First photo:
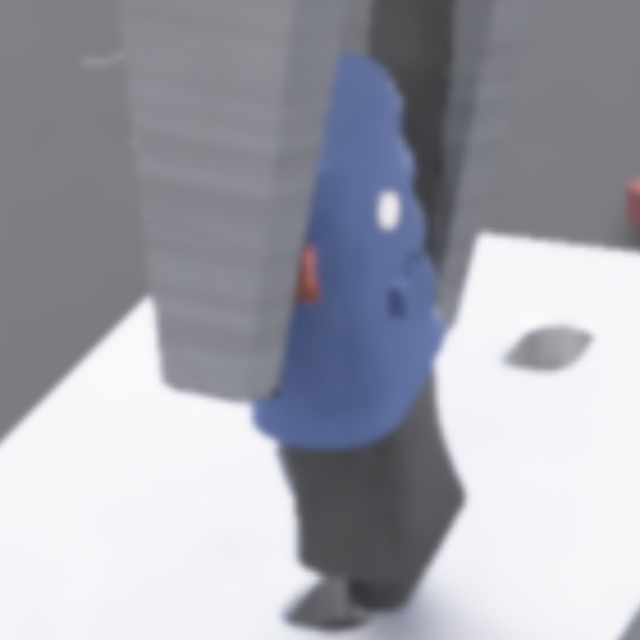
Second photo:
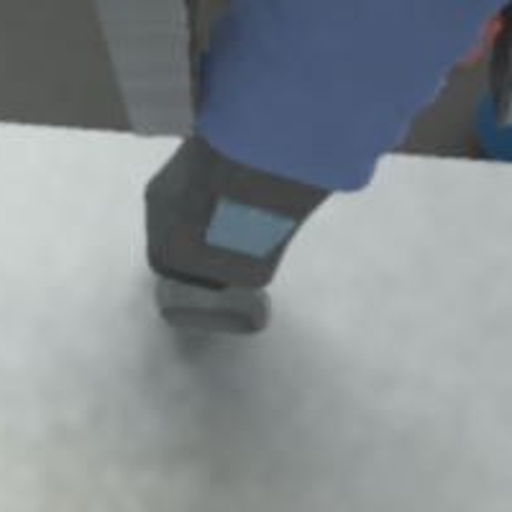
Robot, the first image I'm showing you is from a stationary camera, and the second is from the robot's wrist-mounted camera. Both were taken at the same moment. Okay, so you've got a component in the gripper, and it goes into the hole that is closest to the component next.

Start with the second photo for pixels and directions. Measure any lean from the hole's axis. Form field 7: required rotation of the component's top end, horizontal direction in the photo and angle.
Left, 14°

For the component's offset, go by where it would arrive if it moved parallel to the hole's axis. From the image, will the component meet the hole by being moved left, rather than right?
No

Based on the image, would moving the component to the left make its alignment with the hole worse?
Yes

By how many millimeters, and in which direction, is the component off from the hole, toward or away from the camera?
2.7 mm away from the camera

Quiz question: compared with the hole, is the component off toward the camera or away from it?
Away from it

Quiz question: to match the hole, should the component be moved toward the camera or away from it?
Toward it

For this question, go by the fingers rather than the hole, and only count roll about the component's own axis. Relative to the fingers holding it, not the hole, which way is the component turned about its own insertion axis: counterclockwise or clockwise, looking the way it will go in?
Counterclockwise

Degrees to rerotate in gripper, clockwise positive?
+3°

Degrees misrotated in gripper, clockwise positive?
-3°
